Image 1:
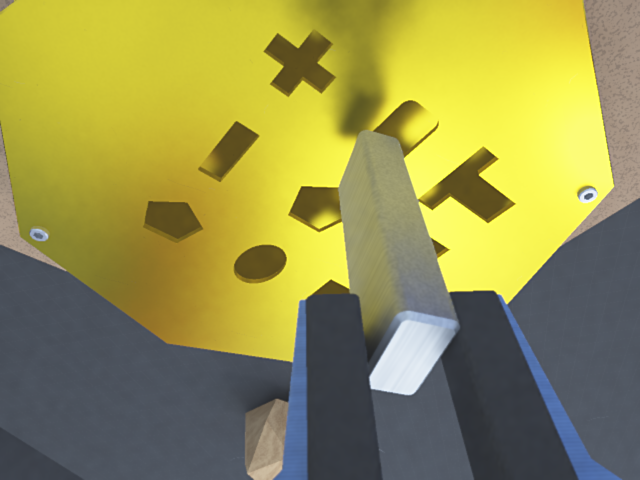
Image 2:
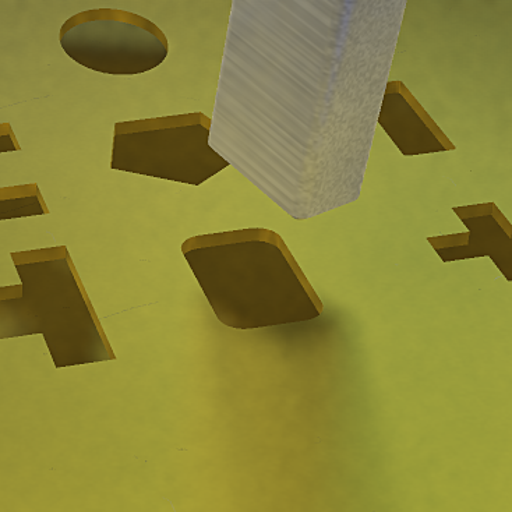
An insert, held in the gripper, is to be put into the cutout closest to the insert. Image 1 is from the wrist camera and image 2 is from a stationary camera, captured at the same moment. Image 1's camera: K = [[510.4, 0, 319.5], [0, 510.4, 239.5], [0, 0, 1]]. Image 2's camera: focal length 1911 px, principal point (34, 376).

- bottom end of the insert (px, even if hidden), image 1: (367, 164)
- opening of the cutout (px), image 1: (397, 136)
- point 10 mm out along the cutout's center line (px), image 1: (402, 159)
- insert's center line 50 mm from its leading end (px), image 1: (396, 301)
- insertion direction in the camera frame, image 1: [-0.01, -0.71, 0.70]
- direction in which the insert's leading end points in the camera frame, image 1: [-0.03, -0.61, 0.79]
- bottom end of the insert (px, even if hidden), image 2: (281, 173)
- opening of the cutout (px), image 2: (250, 276)
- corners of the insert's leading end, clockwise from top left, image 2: (211, 147), (266, 128), (353, 200), (297, 221)
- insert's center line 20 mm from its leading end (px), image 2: (310, 34)
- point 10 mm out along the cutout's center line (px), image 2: (254, 206)
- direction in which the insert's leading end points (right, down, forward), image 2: [-0.08, 0.74, 0.67]
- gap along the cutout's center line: 9.8 mm
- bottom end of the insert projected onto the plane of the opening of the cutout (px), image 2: (276, 240)
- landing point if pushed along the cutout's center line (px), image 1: (364, 142)
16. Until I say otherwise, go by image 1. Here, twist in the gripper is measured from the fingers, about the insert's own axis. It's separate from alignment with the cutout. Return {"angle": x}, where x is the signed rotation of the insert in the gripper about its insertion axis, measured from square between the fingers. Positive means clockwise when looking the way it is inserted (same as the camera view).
{"angle": 18}
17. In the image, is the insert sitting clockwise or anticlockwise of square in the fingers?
clockwise
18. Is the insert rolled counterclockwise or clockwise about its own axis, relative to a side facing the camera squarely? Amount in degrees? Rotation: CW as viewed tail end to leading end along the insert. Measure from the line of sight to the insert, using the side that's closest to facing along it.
clockwise, 31 degrees
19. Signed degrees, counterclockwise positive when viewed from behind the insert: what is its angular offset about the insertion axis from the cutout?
+21
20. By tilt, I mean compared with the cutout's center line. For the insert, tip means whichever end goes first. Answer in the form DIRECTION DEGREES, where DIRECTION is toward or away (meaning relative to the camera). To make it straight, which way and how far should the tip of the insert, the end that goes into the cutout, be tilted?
toward 8
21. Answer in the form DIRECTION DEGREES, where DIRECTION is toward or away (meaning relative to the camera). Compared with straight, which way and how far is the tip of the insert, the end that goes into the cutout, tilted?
away 8
